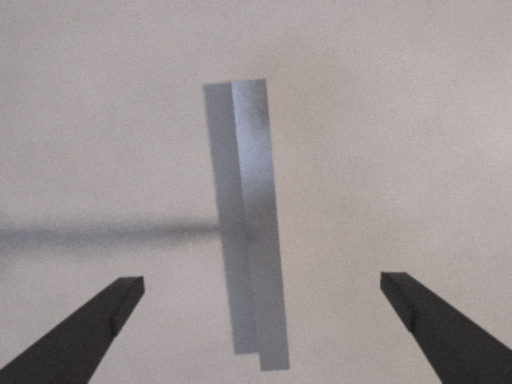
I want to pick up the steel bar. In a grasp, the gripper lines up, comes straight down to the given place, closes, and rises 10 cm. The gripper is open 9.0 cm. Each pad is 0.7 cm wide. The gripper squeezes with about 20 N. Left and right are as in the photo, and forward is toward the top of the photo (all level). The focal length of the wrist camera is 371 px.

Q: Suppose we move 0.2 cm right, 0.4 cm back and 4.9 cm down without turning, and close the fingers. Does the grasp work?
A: No.

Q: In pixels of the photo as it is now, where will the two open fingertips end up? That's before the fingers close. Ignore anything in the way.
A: (178, 246) and (353, 243)

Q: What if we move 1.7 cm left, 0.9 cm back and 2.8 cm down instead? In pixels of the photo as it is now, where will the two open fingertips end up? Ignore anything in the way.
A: (127, 273) and (321, 270)

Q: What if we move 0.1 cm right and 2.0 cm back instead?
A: (149, 330) and (377, 326)

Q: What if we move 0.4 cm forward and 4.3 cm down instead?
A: (171, 235) and (353, 232)

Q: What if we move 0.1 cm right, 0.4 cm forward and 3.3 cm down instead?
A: (166, 243) and (359, 239)

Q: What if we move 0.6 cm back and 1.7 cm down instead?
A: (157, 279) and (366, 275)

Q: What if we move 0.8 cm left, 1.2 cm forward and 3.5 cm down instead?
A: (148, 226) and (340, 222)

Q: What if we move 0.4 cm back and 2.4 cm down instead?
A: (161, 267) and (362, 263)
